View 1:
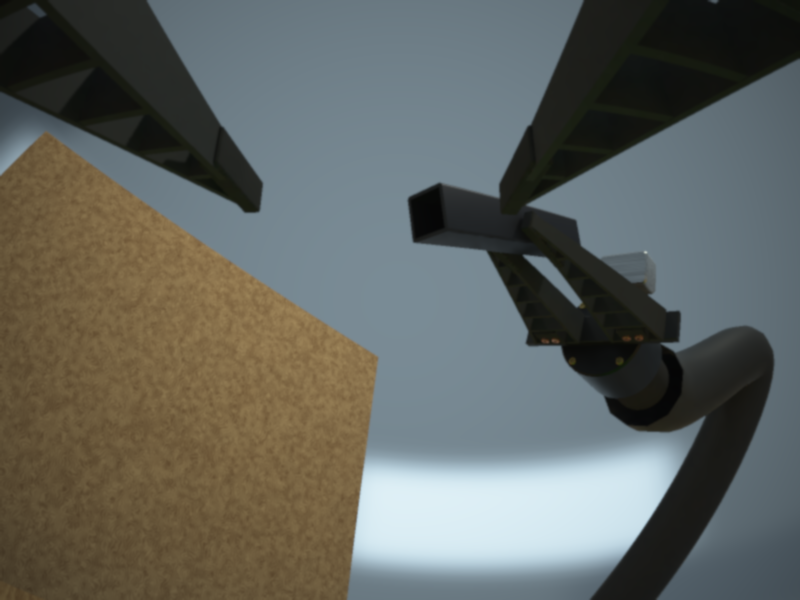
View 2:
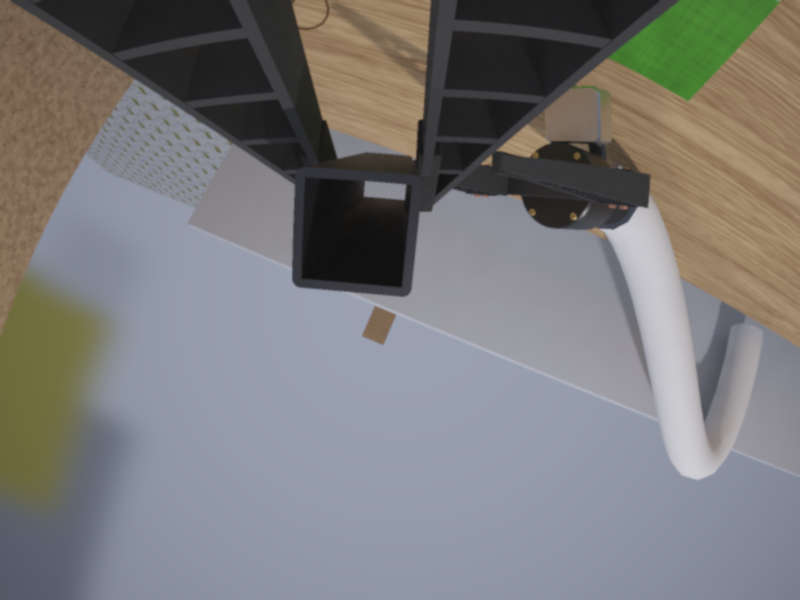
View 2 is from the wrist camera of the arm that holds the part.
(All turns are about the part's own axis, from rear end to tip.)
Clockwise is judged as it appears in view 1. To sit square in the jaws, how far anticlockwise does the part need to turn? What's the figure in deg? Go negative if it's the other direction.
-5
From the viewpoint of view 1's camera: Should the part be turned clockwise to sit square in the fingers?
Yes
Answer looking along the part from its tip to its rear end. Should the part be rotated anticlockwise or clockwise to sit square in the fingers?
Clockwise
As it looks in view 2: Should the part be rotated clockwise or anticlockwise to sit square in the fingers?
Anticlockwise
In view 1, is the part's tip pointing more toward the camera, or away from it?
Toward
